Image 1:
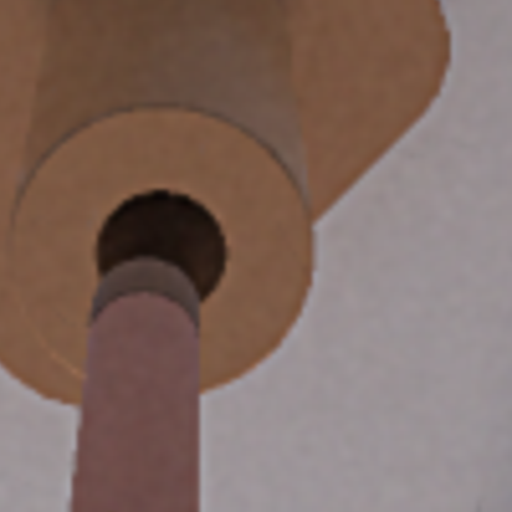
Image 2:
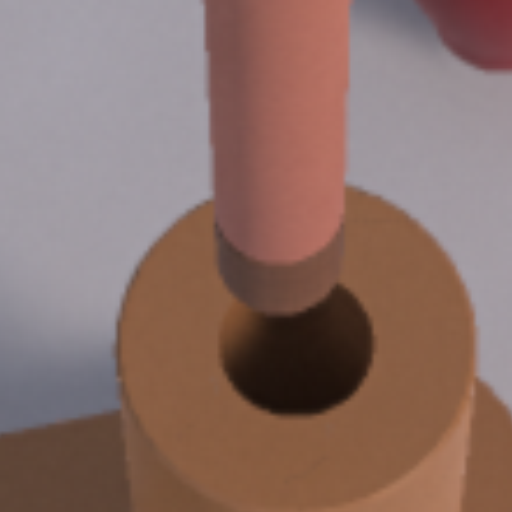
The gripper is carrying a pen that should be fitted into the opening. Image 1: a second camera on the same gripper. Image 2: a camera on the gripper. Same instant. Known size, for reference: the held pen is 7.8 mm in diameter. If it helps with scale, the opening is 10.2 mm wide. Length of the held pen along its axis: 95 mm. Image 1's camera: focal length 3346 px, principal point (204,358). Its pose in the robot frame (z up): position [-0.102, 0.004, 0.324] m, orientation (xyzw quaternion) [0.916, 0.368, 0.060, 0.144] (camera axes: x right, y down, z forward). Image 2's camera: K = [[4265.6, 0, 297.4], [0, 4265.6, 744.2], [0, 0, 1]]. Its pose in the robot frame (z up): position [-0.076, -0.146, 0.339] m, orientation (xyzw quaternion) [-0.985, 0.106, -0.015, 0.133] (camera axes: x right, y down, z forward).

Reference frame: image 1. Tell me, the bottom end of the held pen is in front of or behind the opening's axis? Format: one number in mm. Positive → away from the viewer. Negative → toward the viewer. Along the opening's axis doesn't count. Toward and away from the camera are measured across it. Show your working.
Image 1: leading end at (145,306), opening at (161,254)
Image 2: leading end at (279,260), opening at (296,344)
Let g be the gap along the axis, d the offset away from image 1's camera, and s the offset to the right in image 1
s ≈ -1.0 mm
In image 1 it looks 3.8 mm out along the axis: 0.28 g + 0.96 d + 0.01 s = 3.8
In image 2 it looks 5.1 mm out along the axis: 0.35 g - 0.55 d + 0.75 s = 5.1
Solving: g = 15.7 mm, d = -0.6 mm
Answer: -0.6
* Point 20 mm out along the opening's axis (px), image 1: (158,332)
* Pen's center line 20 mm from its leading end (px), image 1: (140,394)
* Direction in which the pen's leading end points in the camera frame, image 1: [0.00, -0.31, 0.95]
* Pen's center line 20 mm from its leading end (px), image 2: (278,131)
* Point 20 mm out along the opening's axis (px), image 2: (296,227)
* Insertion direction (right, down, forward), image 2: [0.00, 0.26, 0.96]
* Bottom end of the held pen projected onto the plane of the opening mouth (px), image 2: (280,350)
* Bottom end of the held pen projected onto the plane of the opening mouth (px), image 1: (148,246)
